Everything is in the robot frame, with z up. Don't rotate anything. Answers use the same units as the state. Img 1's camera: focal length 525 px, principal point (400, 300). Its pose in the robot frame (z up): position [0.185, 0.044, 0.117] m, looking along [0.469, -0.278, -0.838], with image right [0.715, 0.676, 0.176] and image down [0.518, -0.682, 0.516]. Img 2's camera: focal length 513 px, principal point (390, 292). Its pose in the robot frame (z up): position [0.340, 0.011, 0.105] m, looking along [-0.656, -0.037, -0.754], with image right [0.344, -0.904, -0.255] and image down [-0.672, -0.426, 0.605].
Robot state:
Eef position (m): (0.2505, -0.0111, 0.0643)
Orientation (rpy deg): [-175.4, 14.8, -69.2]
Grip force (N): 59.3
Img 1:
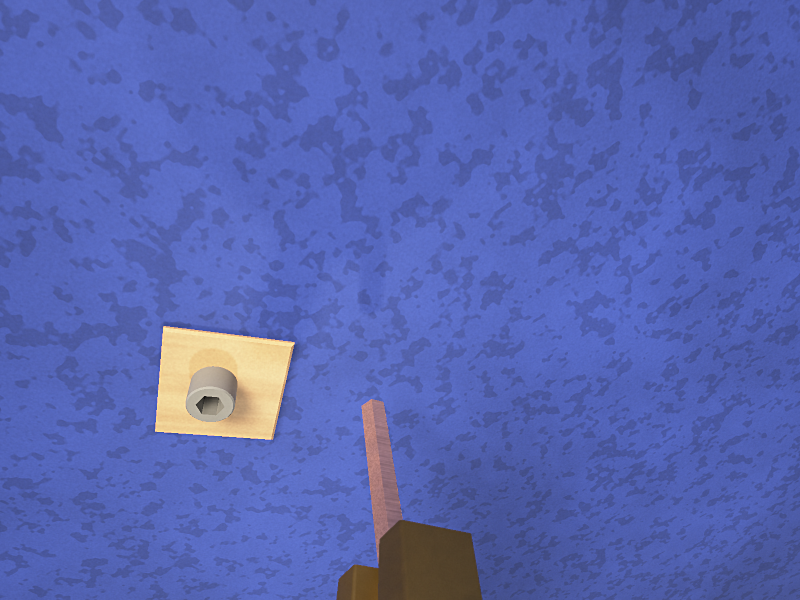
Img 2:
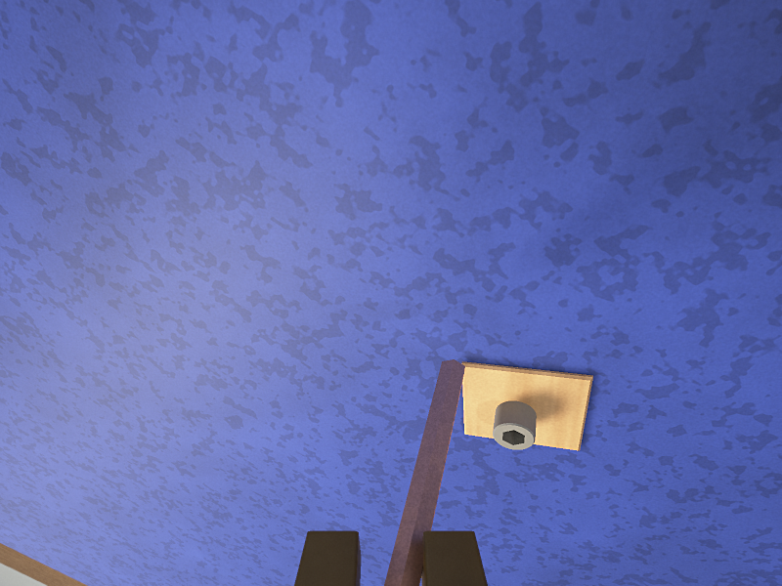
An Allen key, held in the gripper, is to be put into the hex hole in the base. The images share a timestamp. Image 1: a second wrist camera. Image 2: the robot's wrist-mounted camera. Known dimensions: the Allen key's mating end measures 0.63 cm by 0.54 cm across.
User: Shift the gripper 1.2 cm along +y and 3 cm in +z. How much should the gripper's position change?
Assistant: (0.0000, 0.0120, 0.0300)
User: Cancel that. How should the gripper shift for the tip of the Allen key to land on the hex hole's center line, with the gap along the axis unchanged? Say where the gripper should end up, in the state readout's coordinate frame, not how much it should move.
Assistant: (0.2233, -0.0411, 0.0643)
